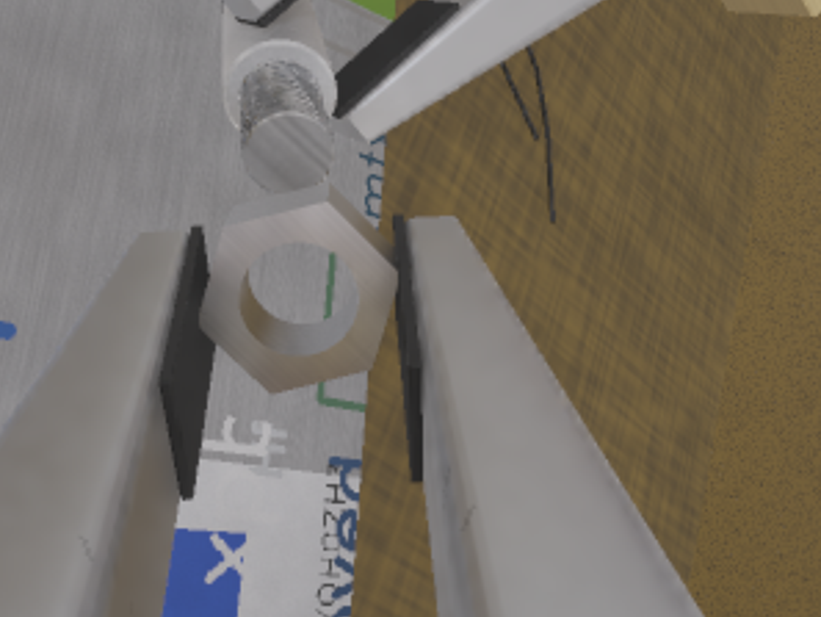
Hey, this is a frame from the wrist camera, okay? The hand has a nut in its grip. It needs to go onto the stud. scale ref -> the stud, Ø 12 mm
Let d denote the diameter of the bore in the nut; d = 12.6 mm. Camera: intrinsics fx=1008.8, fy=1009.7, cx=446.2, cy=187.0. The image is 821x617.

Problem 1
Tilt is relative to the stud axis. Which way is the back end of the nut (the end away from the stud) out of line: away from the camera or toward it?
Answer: Toward it
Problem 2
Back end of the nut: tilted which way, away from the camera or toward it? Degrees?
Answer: Toward the camera, 14°
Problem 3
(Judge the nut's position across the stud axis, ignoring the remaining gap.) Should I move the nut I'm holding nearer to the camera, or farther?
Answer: I should move it nearer.
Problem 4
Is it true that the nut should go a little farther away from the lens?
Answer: No
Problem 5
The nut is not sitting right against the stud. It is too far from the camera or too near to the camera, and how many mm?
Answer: Too far from the camera, by 7.8 mm.
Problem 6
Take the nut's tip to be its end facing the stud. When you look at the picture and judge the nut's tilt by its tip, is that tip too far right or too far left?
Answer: The tip is too far right.
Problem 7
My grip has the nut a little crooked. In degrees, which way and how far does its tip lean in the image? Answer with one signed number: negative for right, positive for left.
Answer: -5°
